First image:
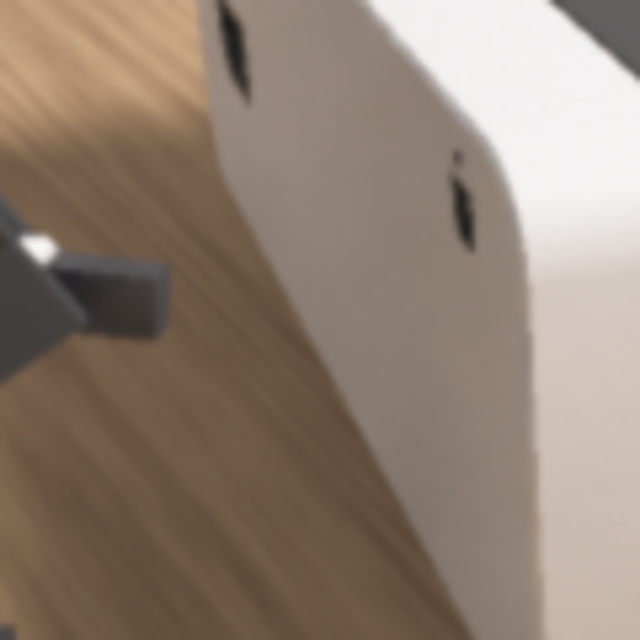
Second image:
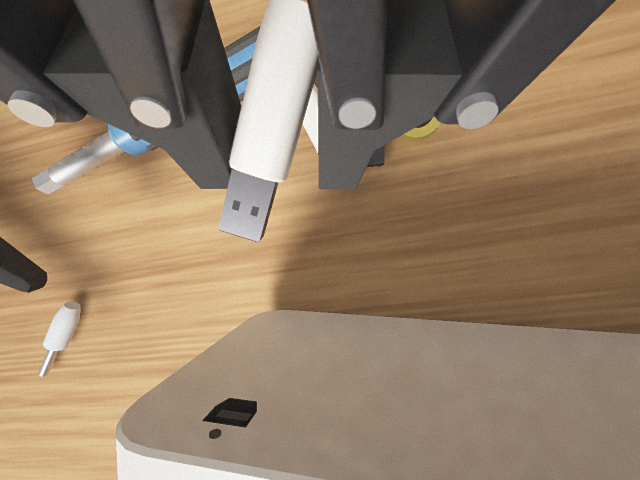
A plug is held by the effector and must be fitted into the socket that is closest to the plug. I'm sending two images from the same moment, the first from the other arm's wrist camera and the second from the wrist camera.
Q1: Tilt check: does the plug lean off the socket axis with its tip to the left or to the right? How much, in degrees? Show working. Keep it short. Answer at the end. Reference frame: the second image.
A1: Tip at [243, 232]
30 mm back along its center line: [284, 72]
If it were straight, that would be at [241, 75]
The difference has a component of 39.5 px to the right
At about 5.6 px/mm, that's 39.5 / 5.6 = 7.1 mm
Its tail end leans asin(7.1 / 30) = 14° that way, so its tip points to the left
So: Left, 14 degrees
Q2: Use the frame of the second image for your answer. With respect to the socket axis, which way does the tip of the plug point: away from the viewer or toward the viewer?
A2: Away
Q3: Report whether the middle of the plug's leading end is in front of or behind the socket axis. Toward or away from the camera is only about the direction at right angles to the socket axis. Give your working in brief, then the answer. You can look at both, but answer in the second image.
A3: The second image: tip at [243, 232], socket at [233, 411]
The first image: tip at [164, 304], socket at [463, 214]
Let g be the gap along the axis, d the offset away from the second image's camera, and s the offset to the right in the second image
s ≈ 2.2 mm
In the second image it looks 31.3 mm out along the axis: 0.85 g + 0.52 d - 0.01 s = 31.3
In the first image it looks 5.1 mm across the axis (down is positive): 1.0 d + 0.04 s = 5.1
Solving: g = 33.8 mm, d = 5.0 mm
So: Behind
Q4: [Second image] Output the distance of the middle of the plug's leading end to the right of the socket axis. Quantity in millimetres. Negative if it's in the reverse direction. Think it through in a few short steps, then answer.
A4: Tip at [243, 232], socket at [233, 411]
Gap along the axis ≈ 33.7 mm
Pushed straight in, it lands at [245, 395]
Its miss has a component of 11.7 px to the right
Scale that way ≈ 5.26 px/mm
Offset = 11.7 / 5.26 = 2.2 mm
So: 2.2
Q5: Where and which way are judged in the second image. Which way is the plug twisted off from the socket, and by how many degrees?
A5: Counterclockwise, 12°
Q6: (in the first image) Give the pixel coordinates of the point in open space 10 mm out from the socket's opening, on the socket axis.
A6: [376, 226]
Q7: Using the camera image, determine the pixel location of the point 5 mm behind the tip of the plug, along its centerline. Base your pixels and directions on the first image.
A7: [115, 298]
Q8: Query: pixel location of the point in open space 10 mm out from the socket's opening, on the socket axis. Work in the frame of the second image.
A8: [233, 359]
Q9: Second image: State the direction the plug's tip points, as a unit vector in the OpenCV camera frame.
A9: [-0.30, 0.91, 0.27]
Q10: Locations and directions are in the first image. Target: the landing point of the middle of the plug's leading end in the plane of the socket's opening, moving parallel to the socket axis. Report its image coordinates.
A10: [466, 259]
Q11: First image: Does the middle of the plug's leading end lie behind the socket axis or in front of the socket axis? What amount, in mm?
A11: Behind, 2.1 mm
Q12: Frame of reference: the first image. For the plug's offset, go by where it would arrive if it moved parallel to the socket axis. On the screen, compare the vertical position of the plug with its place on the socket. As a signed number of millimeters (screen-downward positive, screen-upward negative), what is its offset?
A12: +5.1 mm
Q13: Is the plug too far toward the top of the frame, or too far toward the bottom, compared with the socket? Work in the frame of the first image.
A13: Too far toward the bottom
